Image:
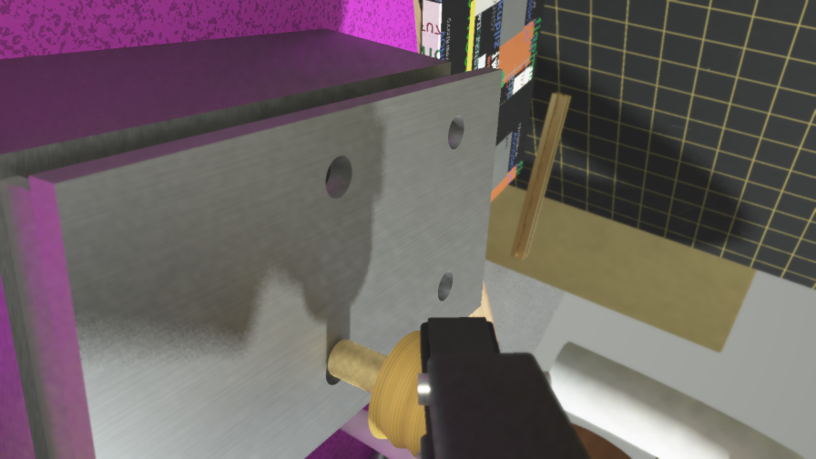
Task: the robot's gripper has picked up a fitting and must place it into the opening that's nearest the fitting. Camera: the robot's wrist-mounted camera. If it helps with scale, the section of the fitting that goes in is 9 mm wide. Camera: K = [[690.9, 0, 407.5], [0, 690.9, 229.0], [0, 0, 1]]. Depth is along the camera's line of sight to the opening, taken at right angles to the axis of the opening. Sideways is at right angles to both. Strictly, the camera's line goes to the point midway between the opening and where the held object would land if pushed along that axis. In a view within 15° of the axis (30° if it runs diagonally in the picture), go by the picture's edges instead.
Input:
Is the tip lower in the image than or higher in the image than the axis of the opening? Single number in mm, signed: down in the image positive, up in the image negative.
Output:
-2.1
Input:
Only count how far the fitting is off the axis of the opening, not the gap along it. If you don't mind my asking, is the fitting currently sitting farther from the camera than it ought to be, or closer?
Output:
closer
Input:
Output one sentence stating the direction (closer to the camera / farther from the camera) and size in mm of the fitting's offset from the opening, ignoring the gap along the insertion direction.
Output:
The fitting is 1.6 mm closer to the camera.
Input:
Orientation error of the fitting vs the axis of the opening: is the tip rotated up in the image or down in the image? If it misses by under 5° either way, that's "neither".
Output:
neither
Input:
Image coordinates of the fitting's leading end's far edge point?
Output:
(347, 360)
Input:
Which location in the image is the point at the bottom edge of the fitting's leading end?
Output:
(331, 373)
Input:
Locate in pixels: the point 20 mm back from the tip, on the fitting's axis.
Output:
(411, 388)
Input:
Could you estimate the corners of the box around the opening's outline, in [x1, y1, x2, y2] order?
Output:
[325, 347, 349, 385]
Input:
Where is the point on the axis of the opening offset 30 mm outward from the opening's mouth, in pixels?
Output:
(450, 410)
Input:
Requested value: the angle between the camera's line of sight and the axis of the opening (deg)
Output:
60°
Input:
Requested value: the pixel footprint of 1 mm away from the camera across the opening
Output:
2.1
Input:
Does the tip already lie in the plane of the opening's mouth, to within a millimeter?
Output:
Yes
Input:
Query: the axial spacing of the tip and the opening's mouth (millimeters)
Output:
0.3 mm
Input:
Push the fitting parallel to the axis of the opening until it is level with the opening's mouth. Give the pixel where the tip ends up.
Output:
(338, 356)
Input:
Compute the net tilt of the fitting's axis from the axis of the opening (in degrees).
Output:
2°
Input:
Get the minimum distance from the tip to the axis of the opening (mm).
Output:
2.7 mm
